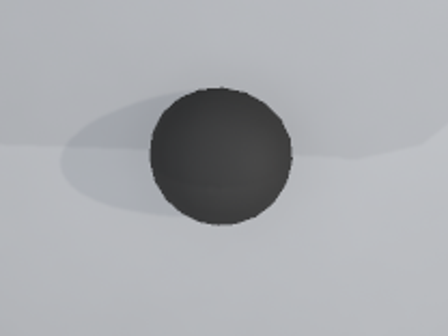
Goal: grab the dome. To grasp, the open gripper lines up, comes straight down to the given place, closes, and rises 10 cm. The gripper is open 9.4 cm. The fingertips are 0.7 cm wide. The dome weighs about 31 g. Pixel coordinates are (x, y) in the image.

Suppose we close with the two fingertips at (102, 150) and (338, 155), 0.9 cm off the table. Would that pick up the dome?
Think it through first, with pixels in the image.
Way in: clear.
The fingers overlap it by 2.1 cm from their tips.
Width at the pads: 5.4 cm
Once gripped, the pads press on it about 25° from head-on.
Weight: about 31 g
Center of mass: (219, 167), 0.5 cm horizontally from the middle of where it's gripped
The pads can hold that.
Answer: Yes.
